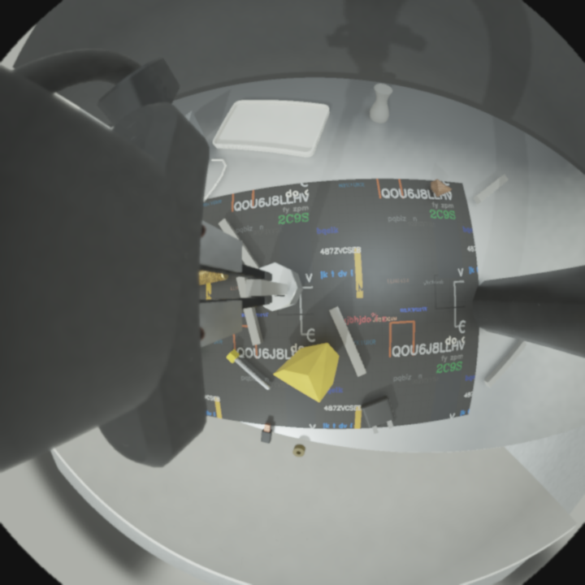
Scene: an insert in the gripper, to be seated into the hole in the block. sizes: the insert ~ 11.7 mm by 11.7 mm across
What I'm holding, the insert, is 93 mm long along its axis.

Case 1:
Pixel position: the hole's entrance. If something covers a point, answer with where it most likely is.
(279, 291)
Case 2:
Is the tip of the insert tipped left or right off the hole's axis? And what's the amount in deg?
1° left
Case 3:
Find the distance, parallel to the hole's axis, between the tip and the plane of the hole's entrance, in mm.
Hard to tell when looking along the axis: roughly 0 to 10 mm. A look from the side would settle it.
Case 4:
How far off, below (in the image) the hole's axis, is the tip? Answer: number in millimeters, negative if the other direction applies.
-2.0
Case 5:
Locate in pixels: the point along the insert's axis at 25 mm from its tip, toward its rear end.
(276, 289)
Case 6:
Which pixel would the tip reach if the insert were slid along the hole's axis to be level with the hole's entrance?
(282, 289)
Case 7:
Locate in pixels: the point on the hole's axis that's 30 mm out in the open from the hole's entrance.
(272, 290)
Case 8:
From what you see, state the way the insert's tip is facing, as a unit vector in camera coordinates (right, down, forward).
[0.18, 0.00, 0.98]
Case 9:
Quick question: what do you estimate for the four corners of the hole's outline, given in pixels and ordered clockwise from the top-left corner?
(274, 285), (285, 286), (284, 297), (274, 296)
